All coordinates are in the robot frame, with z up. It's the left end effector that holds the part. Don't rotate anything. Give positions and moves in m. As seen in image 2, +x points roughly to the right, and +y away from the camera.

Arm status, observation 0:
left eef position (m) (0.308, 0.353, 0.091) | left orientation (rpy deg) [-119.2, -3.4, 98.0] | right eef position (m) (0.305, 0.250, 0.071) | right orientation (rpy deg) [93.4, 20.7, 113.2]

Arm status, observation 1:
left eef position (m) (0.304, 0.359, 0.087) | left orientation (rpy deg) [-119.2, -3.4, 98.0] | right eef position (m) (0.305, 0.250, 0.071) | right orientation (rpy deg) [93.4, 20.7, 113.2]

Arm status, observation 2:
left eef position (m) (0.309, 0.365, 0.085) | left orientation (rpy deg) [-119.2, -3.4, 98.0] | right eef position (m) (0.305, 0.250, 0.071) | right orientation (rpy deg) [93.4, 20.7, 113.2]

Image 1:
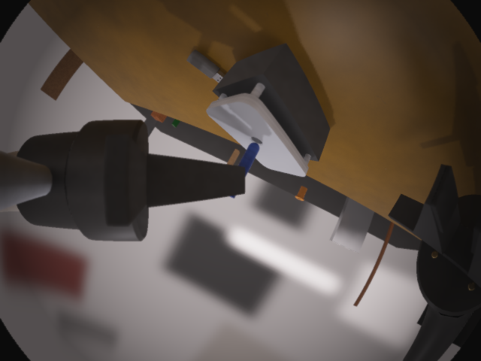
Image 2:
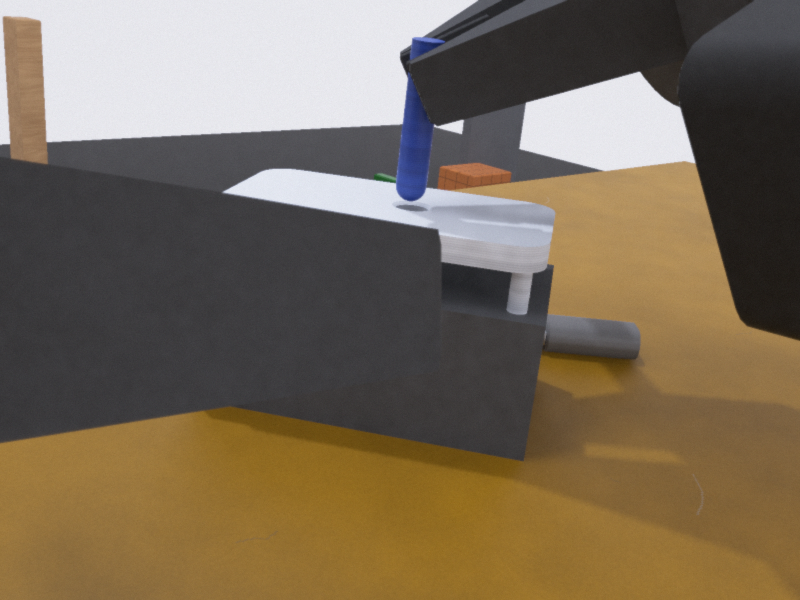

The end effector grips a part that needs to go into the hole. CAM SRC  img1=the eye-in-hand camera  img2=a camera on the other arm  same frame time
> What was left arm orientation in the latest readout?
[-119.2, -3.4, 98.0]
